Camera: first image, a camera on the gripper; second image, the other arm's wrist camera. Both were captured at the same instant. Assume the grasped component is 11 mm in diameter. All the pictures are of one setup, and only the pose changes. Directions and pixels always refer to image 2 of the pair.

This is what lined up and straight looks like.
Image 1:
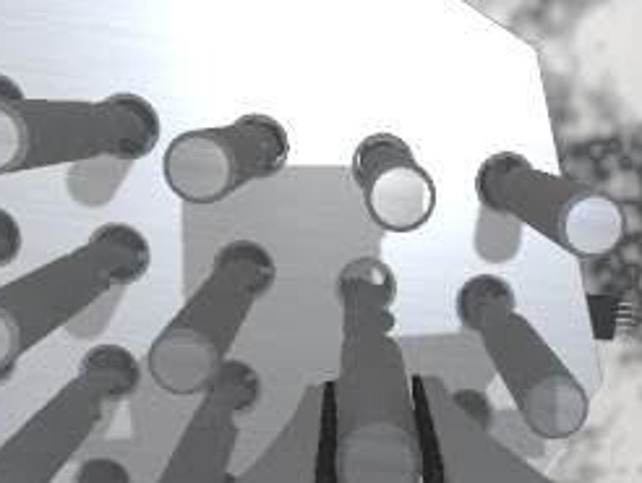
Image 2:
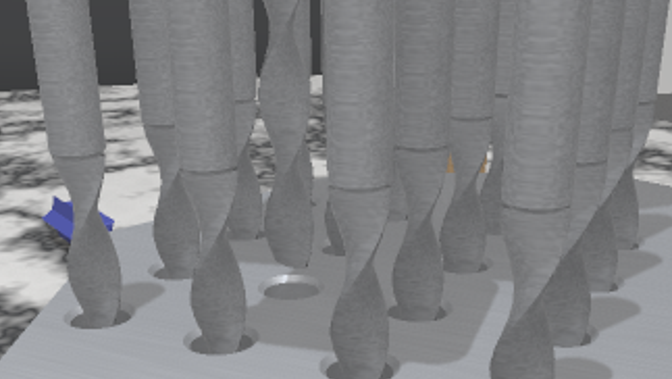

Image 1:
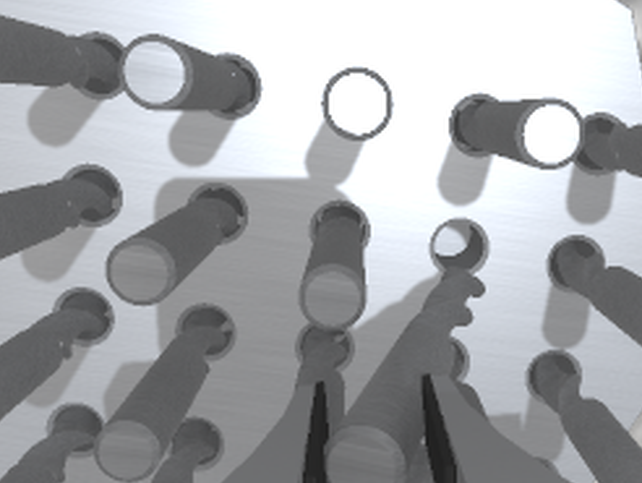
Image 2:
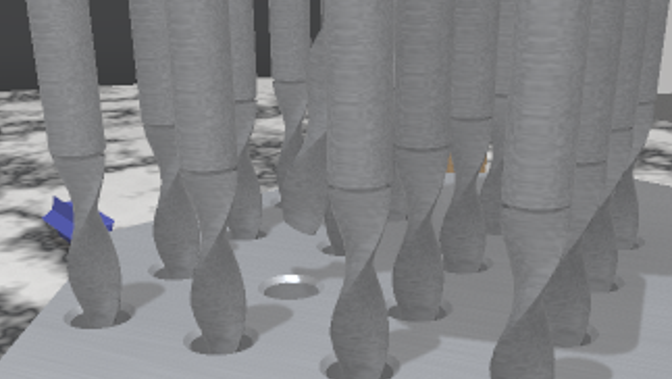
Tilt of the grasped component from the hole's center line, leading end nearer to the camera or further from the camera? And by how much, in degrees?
3° further

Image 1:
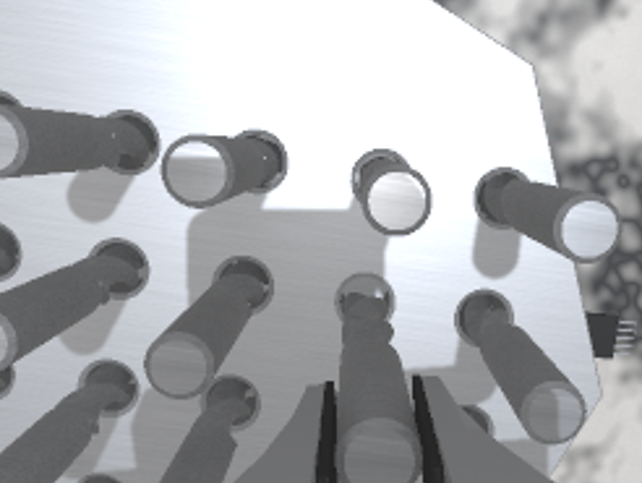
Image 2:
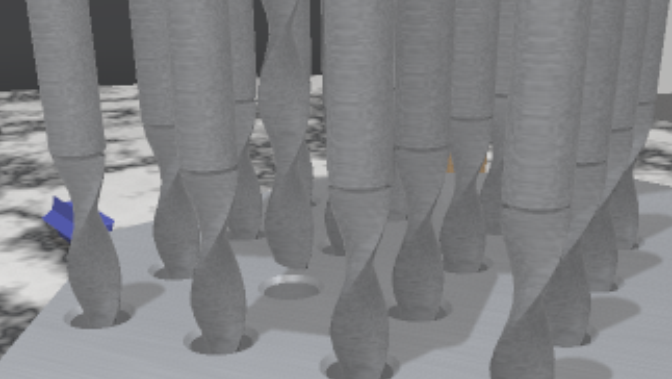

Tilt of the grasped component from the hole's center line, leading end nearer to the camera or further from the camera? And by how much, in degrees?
0°
